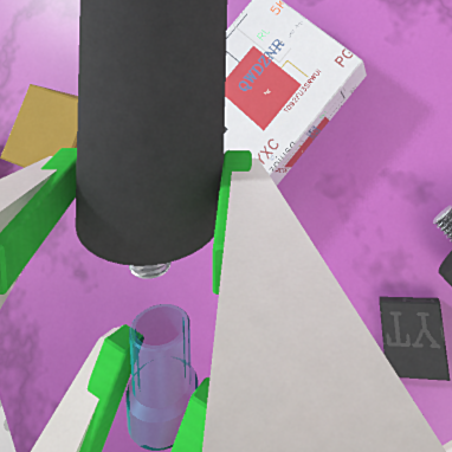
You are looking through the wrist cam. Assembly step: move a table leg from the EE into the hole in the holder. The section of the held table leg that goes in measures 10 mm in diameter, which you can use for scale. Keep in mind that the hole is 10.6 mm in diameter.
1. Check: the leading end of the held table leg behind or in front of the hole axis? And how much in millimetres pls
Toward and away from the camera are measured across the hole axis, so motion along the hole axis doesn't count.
Behind, 9.7 mm

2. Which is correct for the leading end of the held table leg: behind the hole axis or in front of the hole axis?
Behind

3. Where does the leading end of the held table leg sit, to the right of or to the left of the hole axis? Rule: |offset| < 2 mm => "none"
none

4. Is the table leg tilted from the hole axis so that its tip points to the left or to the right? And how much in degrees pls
Left, 3°

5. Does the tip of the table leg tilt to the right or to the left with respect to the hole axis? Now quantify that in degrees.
Left, 3°

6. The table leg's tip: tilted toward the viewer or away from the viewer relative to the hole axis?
Away
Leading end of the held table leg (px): [150, 264]
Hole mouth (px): [160, 325]
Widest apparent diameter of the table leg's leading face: 42 px
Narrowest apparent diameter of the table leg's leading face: 29 px
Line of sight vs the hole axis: 47°
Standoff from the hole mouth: 8.2 mm
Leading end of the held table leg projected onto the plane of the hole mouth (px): [151, 294]
